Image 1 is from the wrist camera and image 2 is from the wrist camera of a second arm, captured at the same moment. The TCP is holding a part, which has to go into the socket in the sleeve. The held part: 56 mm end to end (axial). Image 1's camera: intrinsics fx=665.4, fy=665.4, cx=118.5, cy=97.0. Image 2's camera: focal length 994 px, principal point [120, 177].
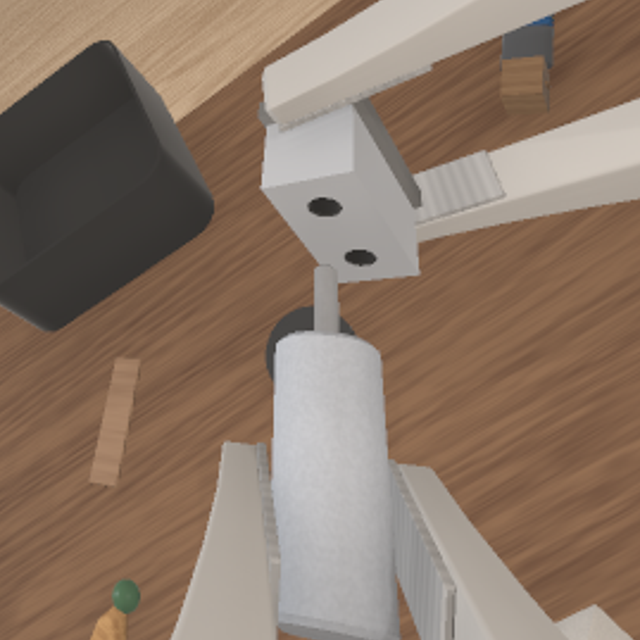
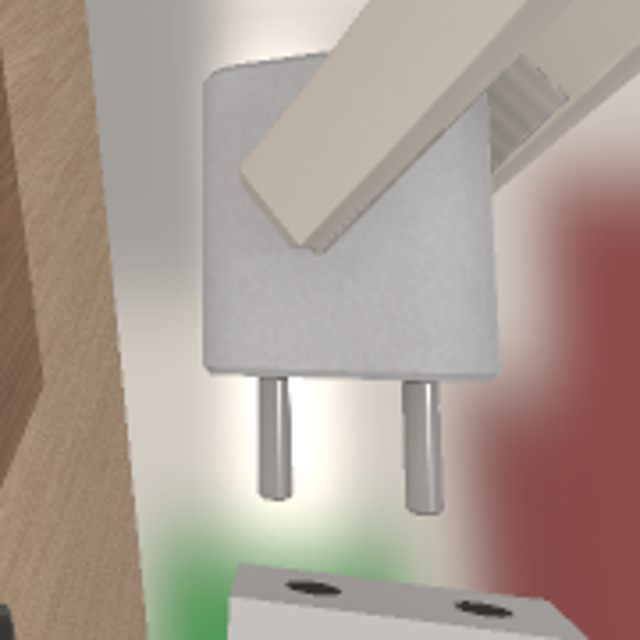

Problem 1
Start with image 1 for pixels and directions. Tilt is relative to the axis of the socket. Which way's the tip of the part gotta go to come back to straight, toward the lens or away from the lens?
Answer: Away

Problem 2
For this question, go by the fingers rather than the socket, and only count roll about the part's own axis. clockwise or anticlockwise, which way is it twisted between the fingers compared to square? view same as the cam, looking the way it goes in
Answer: anticlockwise

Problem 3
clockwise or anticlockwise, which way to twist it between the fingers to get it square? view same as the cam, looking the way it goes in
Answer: clockwise

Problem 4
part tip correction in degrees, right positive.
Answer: 2

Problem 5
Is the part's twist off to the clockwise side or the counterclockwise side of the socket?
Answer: clockwise

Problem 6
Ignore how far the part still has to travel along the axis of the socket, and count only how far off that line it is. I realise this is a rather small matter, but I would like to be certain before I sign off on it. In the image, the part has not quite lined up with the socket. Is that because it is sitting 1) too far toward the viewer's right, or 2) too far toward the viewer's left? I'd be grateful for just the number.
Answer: 2

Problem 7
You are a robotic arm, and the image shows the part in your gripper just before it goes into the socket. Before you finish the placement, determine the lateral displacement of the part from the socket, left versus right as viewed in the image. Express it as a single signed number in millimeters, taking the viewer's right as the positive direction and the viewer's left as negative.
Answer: -3.4 mm

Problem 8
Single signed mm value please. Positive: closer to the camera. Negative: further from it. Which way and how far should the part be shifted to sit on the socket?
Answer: 7.5
